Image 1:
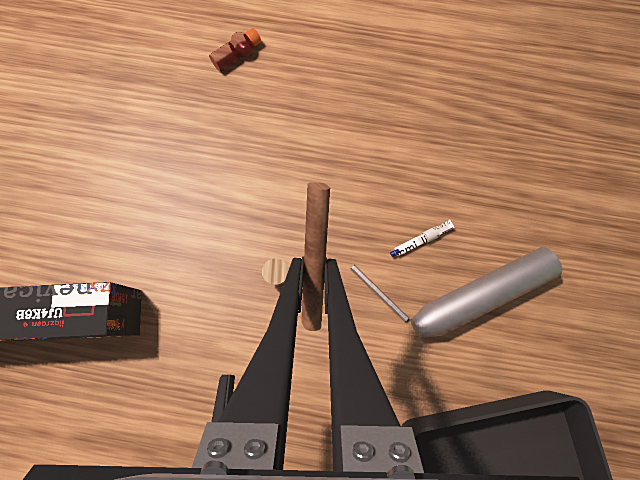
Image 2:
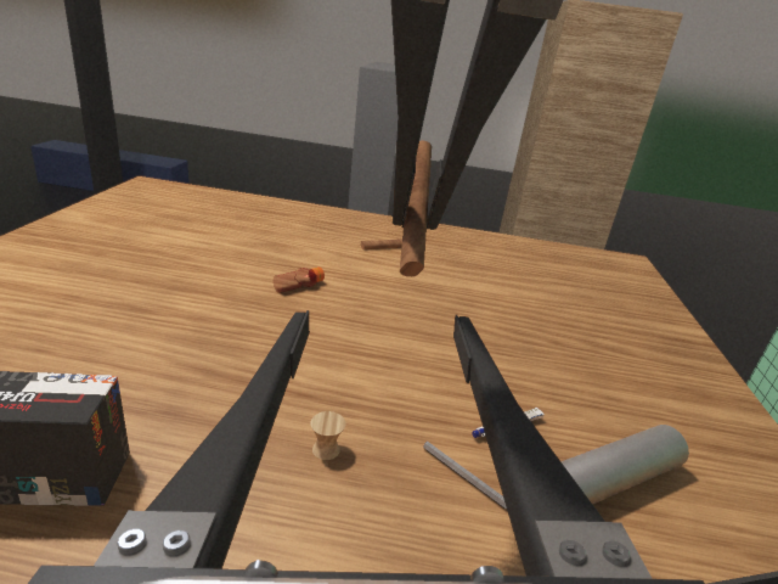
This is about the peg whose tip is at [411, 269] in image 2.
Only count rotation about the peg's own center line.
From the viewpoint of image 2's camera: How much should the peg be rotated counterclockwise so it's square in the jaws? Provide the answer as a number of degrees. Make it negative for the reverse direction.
+16

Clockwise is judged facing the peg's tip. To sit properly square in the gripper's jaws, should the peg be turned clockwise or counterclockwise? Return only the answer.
Counterclockwise

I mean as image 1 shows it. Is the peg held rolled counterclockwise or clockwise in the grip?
Counterclockwise

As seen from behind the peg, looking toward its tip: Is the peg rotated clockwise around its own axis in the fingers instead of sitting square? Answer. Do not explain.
No
